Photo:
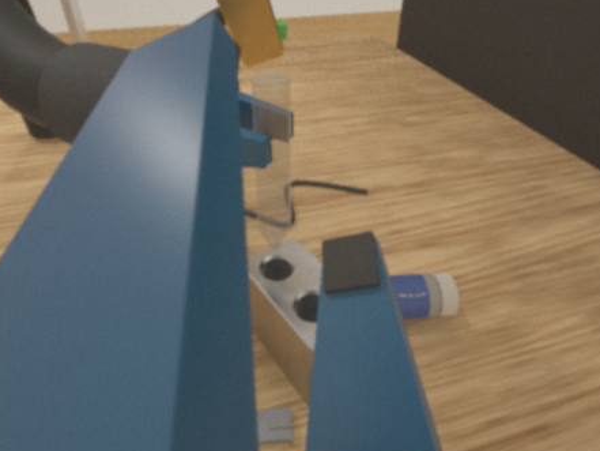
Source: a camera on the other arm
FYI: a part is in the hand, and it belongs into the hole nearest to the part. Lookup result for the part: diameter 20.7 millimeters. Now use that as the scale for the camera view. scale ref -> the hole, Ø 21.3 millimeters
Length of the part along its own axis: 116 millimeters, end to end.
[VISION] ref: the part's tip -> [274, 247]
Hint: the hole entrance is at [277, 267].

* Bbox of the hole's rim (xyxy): [261, 256, 292, 279]
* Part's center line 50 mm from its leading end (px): [273, 184]
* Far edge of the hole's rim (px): [276, 256]
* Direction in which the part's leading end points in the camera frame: [-0.01, 0.87, 0.49]
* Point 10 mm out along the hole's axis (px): [276, 256]
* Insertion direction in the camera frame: [0.00, 0.84, 0.54]
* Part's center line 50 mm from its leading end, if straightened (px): [272, 186]
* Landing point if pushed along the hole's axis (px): [275, 265]
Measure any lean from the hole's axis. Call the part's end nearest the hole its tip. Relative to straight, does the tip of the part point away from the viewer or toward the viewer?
toward
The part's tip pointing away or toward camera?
toward
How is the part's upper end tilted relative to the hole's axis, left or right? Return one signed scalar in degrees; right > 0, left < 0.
0.8
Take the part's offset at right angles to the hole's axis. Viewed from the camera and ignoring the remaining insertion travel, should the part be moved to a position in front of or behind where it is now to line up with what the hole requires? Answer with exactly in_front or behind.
in_front
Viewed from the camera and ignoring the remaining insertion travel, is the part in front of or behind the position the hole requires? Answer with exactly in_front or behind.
behind
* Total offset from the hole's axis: 2.3 mm
